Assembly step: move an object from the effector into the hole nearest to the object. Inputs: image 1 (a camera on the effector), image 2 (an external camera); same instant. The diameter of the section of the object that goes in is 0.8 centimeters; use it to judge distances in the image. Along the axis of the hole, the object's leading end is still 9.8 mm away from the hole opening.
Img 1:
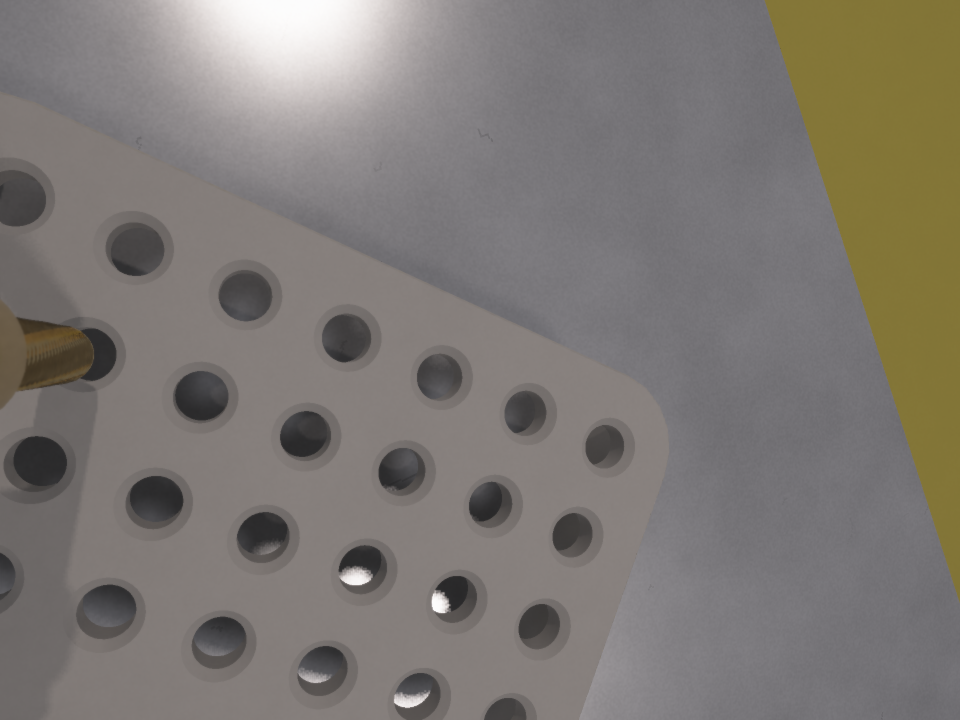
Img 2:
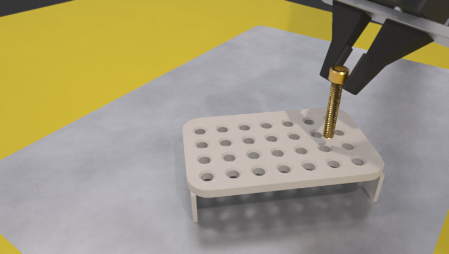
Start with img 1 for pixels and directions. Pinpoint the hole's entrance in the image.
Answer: [84, 354]
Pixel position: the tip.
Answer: [63, 354]
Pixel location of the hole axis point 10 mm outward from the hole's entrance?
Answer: [70, 354]
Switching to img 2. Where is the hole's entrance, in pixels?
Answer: [325, 147]
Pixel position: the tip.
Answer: [328, 136]
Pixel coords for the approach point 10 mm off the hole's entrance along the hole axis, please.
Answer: [327, 136]
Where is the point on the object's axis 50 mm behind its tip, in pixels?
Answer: [339, 72]
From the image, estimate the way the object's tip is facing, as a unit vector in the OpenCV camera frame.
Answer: [0.01, 0.82, 0.57]
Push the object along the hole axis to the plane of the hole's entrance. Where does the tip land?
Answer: [326, 146]
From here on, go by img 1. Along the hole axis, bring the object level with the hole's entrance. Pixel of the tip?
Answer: [77, 354]
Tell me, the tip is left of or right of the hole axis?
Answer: Left
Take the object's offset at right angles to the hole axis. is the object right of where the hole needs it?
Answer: no
